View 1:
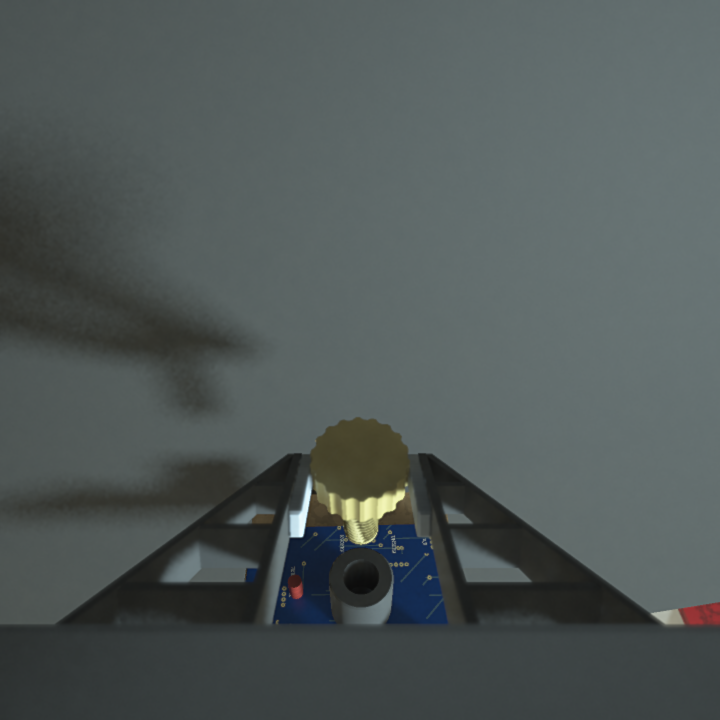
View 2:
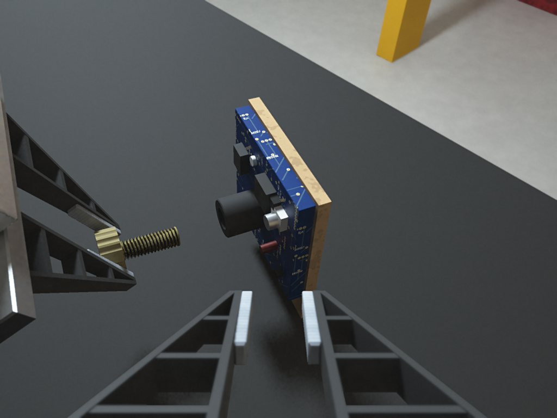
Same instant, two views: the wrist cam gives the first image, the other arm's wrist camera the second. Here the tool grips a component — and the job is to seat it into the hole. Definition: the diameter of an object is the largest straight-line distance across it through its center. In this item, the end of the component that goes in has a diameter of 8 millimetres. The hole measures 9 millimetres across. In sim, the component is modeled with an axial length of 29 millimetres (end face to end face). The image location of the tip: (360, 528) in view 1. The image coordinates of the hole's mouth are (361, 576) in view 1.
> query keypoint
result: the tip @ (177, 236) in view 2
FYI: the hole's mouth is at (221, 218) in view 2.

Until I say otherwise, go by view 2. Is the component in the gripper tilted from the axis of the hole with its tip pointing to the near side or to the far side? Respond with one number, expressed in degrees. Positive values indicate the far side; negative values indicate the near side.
3
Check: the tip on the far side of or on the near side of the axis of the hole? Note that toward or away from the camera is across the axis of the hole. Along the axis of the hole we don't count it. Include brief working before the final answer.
View 2: tip at (177, 236), hole at (221, 218)
View 1: tip at (360, 528), hole at (361, 576)
Let g be the gap along the axis, d the offset away from view 2's camera, and s the offset downward in view 2
s ≈ 1.7 mm
In view 2 it looks 18.3 mm out along the axis: 0.98 g + 0.2 d = 18.3
In view 1 it looks 10.2 mm out along the axis: 0.43 g + 0.71 d + 0.55 s = 10.2
Solving: g = 18.3 mm, d = 2.0 mm
Final answer: far side
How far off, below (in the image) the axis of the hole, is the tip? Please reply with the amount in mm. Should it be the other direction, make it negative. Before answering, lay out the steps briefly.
Tip at (177, 236), hole at (221, 218)
Gap along the axis ≈ 18.2 mm
Pushed straight in, it lands at (222, 222)
Its miss has a component of 4.2 px toward the bottom of the picture
Scale that way ≈ 2.51 px/mm
Offset = 4.2 / 2.51 = 1.7 mm
Final answer: 1.7
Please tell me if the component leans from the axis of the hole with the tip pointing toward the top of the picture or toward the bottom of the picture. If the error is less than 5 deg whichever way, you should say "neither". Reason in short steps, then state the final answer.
Tip at (177, 236)
20 mm back along its center line: (125, 249)
If it were straight, that would be at (126, 251)
The difference has a component of 1.5 px toward the top of the picture
At about 2.66 px/mm, that's 1.5 / 2.66 = 0.6 mm
Its tail end leans asin(0.6 / 20) = 2° that way, so its tip points toward the bottom of the picture
Final answer: neither
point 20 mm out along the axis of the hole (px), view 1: (361, 535)
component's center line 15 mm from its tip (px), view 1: (360, 495)
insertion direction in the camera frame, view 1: [0.00, 0.73, 0.68]
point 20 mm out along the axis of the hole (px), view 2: (172, 233)
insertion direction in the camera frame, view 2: [0.91, -0.27, 0.31]
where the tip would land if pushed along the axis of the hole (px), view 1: (360, 566)
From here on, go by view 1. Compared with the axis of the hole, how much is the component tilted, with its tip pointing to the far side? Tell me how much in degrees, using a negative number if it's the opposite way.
3
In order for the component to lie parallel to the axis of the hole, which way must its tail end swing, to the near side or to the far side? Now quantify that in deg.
far side, 3 deg
